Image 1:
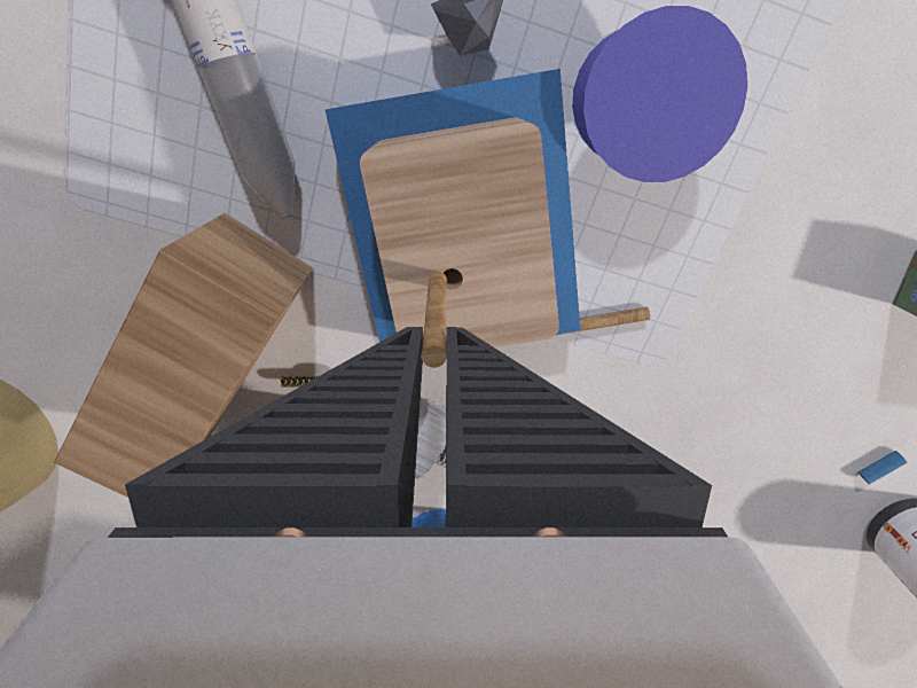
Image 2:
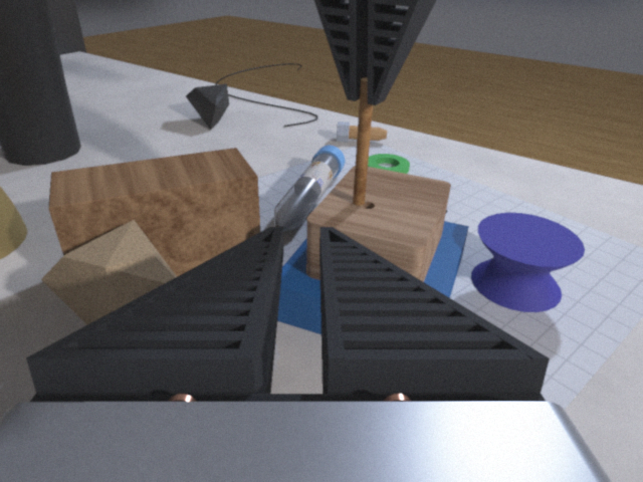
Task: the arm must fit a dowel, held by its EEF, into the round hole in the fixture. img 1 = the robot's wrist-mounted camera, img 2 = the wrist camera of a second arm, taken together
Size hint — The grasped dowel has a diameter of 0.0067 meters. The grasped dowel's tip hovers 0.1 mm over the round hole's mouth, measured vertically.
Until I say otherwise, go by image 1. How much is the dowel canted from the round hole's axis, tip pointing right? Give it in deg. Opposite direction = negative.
0.0
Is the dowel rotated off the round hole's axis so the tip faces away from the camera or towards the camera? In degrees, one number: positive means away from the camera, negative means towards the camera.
0.0
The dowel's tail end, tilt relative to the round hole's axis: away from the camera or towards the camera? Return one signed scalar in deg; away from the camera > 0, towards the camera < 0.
0.0
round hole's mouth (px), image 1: (451, 279)
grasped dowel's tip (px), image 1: (437, 280)
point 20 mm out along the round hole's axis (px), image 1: (452, 296)
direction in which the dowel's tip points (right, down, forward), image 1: [-0.02, -0.41, 0.91]
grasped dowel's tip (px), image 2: (358, 202)
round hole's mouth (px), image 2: (367, 205)
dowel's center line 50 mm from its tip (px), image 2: (365, 114)
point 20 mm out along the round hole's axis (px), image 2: (370, 171)
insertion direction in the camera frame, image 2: [-0.02, 0.84, 0.54]
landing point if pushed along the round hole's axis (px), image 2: (358, 202)
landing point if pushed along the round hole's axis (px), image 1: (437, 280)
